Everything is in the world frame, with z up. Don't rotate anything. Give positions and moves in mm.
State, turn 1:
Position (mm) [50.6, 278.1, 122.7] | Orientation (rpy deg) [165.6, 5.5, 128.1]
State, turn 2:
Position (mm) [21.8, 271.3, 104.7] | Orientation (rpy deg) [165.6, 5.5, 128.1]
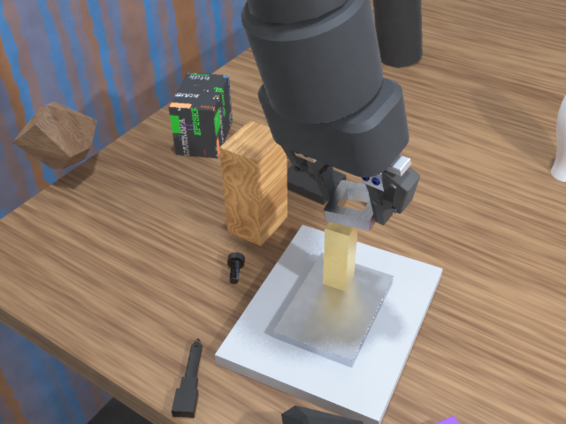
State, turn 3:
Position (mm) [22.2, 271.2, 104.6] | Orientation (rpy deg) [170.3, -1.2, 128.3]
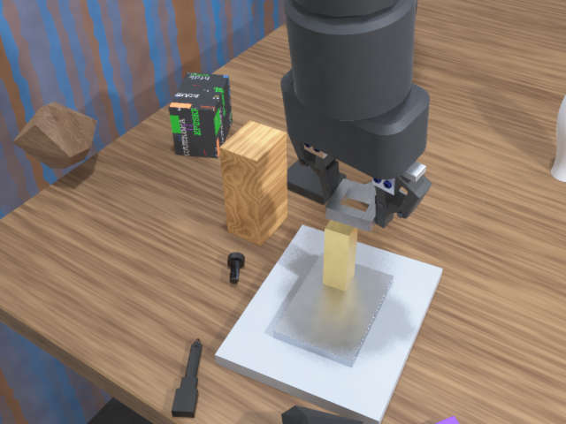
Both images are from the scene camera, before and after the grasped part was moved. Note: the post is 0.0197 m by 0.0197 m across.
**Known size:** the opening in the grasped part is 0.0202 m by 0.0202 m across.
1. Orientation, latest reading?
[170.3, -1.2, 128.3]
